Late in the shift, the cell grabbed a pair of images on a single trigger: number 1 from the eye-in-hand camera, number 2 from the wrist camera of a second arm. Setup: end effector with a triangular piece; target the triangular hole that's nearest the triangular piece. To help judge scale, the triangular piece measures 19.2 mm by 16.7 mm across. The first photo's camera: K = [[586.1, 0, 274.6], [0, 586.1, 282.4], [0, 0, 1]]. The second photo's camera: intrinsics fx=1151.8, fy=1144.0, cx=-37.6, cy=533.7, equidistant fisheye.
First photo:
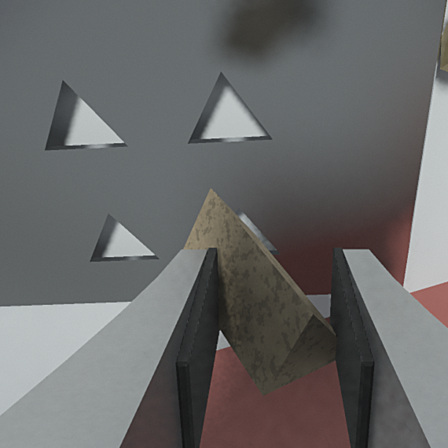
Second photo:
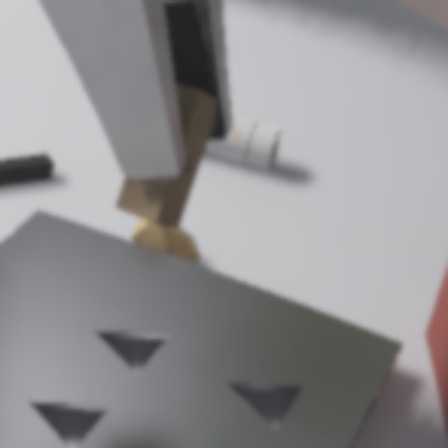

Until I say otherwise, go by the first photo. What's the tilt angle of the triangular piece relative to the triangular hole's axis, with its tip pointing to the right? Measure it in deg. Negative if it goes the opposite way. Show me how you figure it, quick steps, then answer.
Tip at (215, 229)
30 mm back along its center line: (285, 322)
If it were straight, that would be at (203, 340)
The difference has a component of 80.2 px to the right
At about 5.48 px/mm, that's 80.2 / 5.48 = 14.6 mm
Its back end leans asin(14.6 / 30) = 29° that way, so its tip points to the left
Answer: -29
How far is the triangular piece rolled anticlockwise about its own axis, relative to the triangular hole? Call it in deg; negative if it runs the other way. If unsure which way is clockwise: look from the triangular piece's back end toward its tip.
-3
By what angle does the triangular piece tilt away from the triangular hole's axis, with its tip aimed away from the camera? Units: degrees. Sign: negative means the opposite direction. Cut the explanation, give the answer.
6
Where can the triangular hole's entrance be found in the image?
(227, 119)
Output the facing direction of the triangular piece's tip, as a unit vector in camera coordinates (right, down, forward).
[-0.50, -0.63, 0.60]
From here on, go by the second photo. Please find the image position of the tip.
(149, 220)
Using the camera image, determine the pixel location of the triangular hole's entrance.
(133, 345)
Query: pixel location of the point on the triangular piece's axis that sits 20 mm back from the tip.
(172, 153)
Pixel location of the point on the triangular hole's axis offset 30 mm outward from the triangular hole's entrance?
(145, 263)
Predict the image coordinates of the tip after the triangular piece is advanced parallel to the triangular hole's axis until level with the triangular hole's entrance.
(132, 345)
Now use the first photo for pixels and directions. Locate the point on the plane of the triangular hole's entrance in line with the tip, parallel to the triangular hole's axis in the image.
(226, 118)
